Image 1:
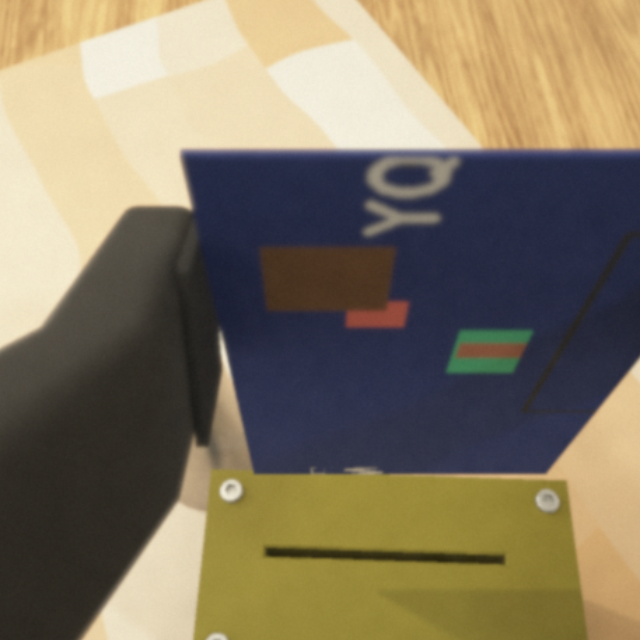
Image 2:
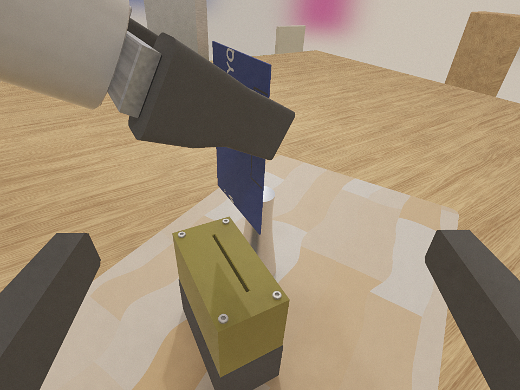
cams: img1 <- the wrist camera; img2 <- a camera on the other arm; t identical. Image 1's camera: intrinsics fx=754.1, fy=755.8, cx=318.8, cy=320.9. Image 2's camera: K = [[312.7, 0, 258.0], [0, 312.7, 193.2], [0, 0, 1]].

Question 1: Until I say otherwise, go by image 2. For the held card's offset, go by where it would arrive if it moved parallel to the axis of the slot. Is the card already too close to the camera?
No

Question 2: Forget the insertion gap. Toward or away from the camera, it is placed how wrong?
Too far away from the camera

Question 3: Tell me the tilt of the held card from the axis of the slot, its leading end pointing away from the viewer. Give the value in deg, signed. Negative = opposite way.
0

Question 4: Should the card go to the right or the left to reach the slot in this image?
The left

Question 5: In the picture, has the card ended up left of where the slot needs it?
No

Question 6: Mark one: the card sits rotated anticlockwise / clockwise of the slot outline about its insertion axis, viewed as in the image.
anticlockwise

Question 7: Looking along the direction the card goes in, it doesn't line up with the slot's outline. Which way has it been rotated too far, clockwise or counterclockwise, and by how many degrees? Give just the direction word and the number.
counterclockwise 2

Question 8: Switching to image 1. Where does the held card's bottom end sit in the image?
(399, 472)

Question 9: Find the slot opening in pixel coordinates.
(385, 555)

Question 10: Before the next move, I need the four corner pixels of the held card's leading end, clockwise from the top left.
(261, 470), (537, 470), (538, 474), (261, 474)

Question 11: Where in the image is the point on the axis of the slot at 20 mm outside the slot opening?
(392, 533)

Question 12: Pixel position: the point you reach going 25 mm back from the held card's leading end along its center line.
(414, 420)

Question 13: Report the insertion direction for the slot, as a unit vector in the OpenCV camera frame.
[0.00, 0.50, 0.87]

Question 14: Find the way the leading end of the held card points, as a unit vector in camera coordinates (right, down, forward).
[0.00, 0.50, 0.87]

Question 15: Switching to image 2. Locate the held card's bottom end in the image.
(237, 207)

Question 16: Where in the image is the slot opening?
(229, 260)

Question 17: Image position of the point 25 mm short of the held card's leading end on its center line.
(237, 171)

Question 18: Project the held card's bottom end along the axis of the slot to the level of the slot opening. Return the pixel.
(236, 257)

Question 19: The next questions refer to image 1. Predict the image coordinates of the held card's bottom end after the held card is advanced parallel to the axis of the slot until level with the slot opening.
(383, 529)
